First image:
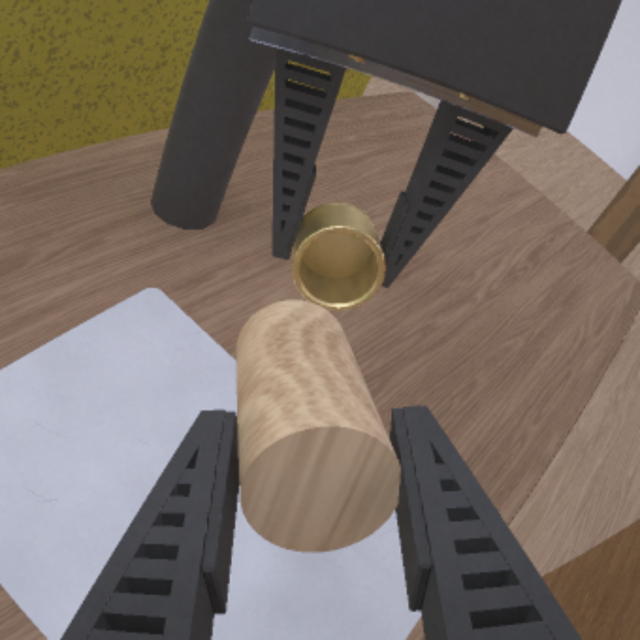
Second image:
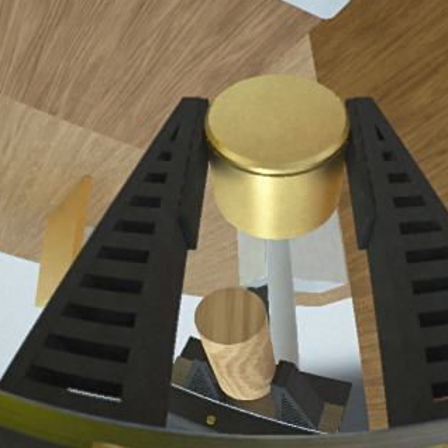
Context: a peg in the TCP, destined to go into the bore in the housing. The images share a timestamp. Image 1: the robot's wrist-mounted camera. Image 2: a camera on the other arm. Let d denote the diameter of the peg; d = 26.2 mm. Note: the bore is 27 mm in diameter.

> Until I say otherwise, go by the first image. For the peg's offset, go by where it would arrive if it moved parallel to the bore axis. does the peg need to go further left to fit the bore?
no
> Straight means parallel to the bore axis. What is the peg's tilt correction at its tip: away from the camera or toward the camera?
The tip needs 7° toward the camera.
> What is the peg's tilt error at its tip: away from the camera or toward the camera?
The tip is off by 7° away from the camera.
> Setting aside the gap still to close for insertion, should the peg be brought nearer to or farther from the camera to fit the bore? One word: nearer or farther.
farther
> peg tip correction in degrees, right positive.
7
